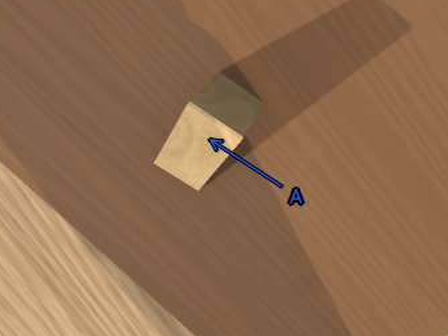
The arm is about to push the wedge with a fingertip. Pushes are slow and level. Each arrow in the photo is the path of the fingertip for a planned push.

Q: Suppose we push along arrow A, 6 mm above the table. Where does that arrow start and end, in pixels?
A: From [281, 186] to [210, 139]

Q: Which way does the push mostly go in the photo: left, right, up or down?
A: left

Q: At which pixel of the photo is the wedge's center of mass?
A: [209, 131]

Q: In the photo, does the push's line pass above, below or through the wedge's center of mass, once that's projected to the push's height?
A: Below it

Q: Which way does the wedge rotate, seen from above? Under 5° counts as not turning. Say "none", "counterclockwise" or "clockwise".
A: clockwise
